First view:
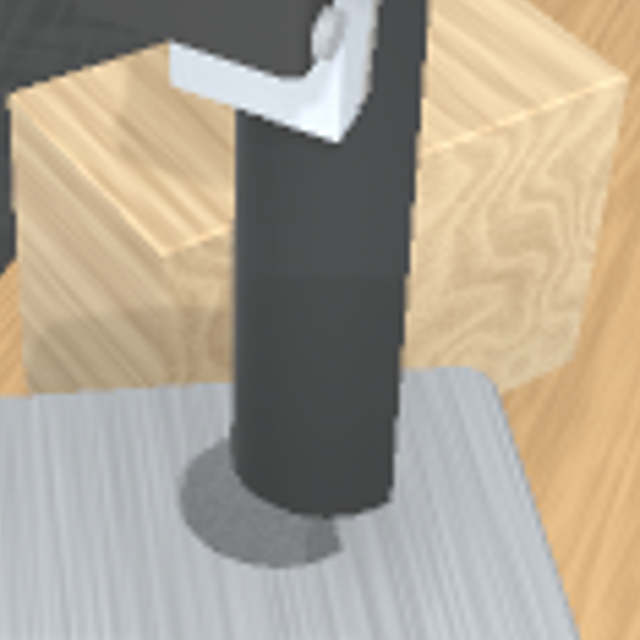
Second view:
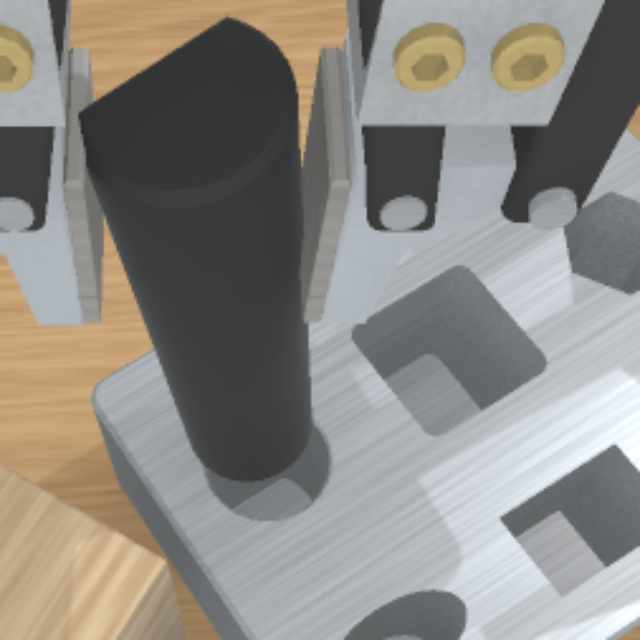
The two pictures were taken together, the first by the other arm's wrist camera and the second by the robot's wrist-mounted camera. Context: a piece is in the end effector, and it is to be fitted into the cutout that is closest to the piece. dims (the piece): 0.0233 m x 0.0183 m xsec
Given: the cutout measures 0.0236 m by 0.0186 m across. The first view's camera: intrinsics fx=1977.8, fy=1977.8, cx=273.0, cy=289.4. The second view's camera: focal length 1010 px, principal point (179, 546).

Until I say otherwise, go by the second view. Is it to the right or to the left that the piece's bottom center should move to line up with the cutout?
right
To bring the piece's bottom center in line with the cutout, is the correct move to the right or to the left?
right
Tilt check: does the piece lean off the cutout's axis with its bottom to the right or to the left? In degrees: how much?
4.2° right
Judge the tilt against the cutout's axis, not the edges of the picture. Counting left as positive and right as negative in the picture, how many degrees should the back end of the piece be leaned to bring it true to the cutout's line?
-4.2°
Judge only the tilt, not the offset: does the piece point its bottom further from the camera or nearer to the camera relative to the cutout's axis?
further
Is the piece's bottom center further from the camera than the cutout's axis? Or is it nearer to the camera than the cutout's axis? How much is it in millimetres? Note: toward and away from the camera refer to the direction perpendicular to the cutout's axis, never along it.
4.9 mm further
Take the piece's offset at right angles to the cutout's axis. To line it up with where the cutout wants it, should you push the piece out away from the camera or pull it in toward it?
Pull in
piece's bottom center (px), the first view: (324, 461)
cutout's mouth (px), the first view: (274, 493)
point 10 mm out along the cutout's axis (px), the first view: (278, 437)
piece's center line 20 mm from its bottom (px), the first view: (330, 333)
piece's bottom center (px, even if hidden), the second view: (249, 424)
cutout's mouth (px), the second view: (267, 459)
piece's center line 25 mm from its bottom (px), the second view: (237, 368)
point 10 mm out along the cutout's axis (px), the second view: (268, 438)
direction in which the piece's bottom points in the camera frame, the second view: [0.14, 0.25, 0.96]
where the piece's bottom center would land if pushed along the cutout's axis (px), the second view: (249, 435)
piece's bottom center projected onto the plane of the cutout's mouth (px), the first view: (321, 489)
